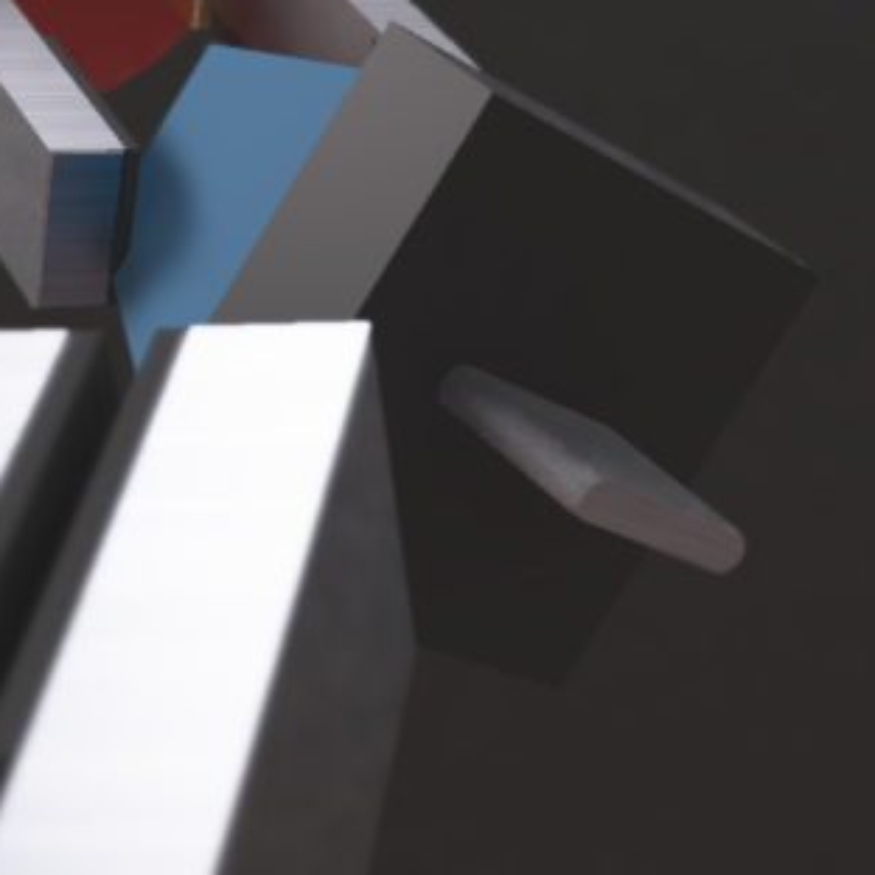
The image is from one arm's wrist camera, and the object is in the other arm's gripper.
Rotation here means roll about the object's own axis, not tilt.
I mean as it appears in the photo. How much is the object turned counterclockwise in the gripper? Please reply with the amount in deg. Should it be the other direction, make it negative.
-28
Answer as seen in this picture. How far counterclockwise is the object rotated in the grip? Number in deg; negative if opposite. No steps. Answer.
-28
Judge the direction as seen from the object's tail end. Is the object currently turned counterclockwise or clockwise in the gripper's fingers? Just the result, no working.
Counterclockwise
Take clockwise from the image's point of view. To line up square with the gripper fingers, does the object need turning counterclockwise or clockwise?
Counterclockwise
